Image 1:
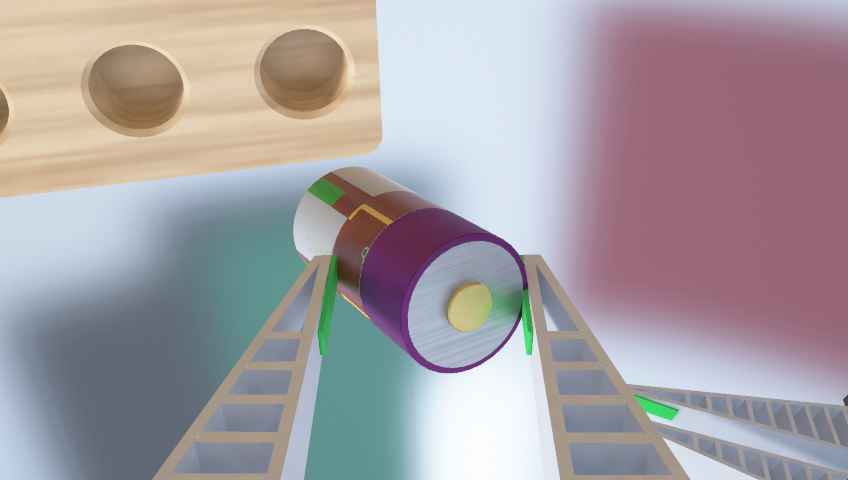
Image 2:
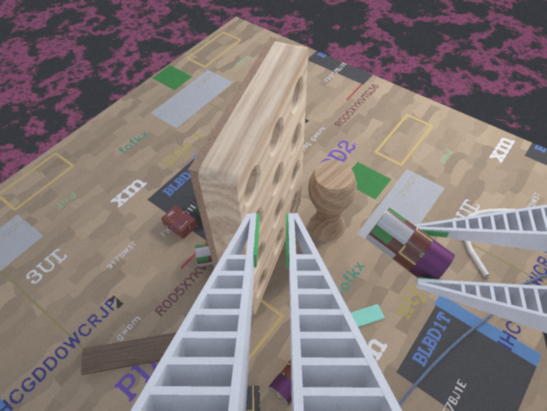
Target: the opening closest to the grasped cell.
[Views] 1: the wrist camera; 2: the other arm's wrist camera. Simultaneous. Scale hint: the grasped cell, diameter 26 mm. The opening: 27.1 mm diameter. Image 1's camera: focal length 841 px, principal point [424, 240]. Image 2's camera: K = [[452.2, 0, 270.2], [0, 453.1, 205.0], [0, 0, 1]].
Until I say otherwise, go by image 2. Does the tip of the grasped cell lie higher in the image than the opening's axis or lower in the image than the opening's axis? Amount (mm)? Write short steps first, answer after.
Tip at [376, 222], opening at [252, 185]
Gap along the axis ≈ 88.1 mm
Pushed straight in, it lands at [252, 188]
Its miss has a component of 2.4 px down in the image
Scale that way ≈ 1.43 px/mm
Offset = 2.4 / 1.43 = 1.7 mm
Final answer: Lower, 1.7 mm
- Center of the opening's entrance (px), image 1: [305, 73]
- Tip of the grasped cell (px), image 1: [348, 223]
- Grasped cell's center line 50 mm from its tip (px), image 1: [467, 305]
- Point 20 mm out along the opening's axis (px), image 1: [311, 100]
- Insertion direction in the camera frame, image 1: [-0.21, -0.55, 0.81]
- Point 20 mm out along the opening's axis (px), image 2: [279, 193]
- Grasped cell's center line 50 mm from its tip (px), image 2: [441, 270]
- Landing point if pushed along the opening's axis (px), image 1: [308, 69]
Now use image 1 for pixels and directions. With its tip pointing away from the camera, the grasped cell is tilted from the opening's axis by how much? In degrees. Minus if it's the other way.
10
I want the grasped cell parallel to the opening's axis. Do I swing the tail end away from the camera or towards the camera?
Away
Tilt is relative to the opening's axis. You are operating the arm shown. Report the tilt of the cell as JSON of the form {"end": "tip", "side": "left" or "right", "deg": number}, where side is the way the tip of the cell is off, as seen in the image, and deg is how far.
{"end": "tip", "side": "left", "deg": 19}
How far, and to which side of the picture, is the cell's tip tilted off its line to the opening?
19° to the left
